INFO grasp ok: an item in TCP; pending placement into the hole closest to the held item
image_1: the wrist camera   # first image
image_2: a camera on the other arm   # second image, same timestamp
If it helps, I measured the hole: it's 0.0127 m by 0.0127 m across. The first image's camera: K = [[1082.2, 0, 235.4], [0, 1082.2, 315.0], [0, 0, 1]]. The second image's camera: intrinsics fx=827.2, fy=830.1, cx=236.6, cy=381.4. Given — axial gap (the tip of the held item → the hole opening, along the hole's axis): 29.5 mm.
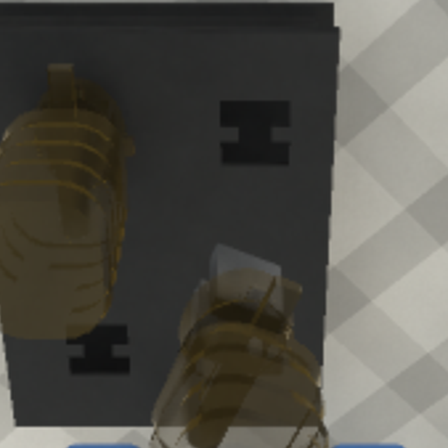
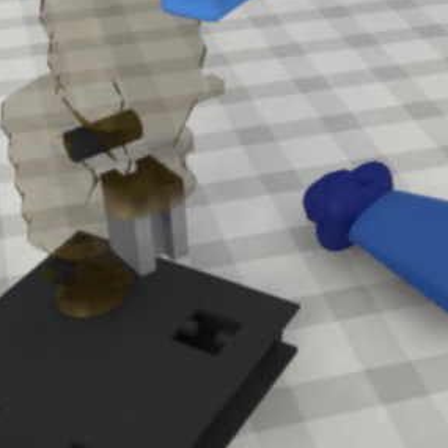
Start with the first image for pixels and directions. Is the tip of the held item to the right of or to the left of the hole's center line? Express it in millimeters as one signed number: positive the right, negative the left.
-4

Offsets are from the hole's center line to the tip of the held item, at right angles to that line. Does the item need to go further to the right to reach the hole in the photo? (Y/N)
Y

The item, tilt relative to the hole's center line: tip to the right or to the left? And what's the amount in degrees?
0°

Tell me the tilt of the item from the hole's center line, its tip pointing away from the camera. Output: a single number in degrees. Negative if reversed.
0

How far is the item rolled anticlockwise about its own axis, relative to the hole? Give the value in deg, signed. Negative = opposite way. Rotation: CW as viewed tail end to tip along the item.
-23

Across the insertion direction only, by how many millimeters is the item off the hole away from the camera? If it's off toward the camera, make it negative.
+13 mm

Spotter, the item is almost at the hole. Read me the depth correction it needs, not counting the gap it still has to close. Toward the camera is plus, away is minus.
+13 mm

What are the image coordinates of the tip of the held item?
(235, 279)

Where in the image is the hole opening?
(255, 134)

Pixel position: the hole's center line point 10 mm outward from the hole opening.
(256, 156)

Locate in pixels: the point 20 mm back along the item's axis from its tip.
(235, 347)

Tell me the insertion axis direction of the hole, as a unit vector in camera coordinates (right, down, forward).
[0.00, -0.54, 0.84]

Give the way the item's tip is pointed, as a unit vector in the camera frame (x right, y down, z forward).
[0.00, -0.54, 0.84]

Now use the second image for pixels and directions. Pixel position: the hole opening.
(206, 331)

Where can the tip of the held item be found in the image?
(149, 253)

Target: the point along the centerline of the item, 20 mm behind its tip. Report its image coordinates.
(139, 162)

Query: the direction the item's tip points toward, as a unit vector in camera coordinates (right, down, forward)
[0.02, 0.71, 0.71]

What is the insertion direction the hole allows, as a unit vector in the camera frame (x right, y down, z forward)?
[0.02, 0.71, 0.71]

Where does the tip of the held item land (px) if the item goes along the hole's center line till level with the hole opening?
(162, 361)

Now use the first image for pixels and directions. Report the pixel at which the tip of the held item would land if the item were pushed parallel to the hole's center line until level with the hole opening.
(235, 200)

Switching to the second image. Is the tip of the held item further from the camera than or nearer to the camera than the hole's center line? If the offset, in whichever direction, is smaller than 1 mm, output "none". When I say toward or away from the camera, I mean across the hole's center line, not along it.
nearer

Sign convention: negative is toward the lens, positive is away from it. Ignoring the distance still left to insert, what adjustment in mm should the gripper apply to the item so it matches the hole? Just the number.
9
